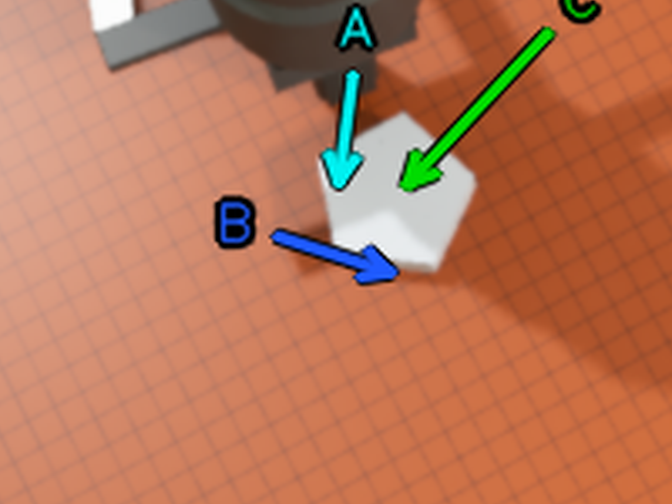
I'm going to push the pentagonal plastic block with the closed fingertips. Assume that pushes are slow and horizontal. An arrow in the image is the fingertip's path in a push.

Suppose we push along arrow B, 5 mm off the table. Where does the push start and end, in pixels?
From (277, 236) to (390, 272)

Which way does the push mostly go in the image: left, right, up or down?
right

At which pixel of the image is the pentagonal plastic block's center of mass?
(394, 197)

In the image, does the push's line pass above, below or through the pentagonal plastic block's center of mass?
Below it

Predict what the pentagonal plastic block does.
It slides, and turns counterclockwise by about 45° (seen from above).
